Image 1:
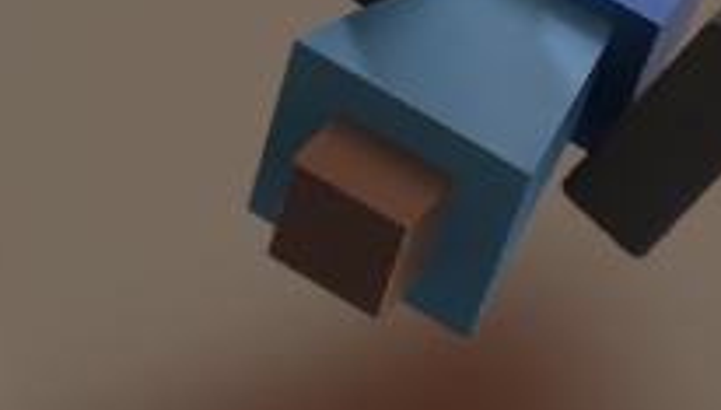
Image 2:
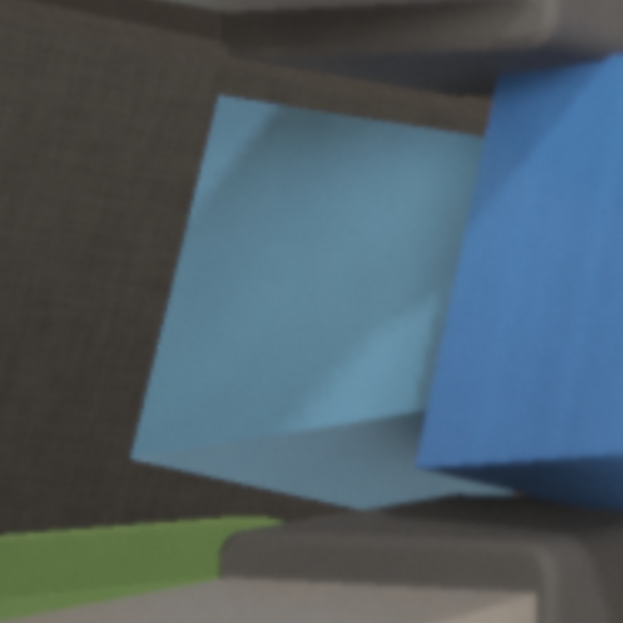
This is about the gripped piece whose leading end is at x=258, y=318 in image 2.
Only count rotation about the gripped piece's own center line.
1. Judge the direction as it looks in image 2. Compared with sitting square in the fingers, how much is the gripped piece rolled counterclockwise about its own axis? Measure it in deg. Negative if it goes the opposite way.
-15
